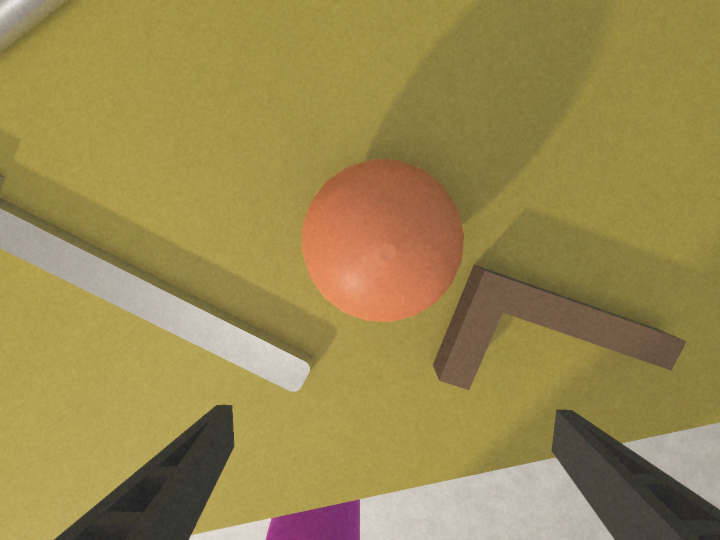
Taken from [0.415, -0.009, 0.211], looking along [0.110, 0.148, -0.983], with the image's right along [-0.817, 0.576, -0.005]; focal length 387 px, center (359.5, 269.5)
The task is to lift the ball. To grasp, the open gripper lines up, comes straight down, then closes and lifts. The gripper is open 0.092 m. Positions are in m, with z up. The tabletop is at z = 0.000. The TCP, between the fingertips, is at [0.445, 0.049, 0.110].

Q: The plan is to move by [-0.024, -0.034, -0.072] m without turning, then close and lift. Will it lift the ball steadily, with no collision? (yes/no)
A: yes

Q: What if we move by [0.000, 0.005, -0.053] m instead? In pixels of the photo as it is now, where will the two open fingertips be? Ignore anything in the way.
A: [281, 363] and [499, 366]

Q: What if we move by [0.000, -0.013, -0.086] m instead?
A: [273, 307] and [457, 310]

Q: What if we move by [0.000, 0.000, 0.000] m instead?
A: [233, 425] and [553, 430]

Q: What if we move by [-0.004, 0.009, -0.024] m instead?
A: [280, 399] and [543, 403]

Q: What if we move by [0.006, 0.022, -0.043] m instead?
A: [290, 413] and [516, 416]

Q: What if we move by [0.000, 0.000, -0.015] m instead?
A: [248, 399] and [531, 403]
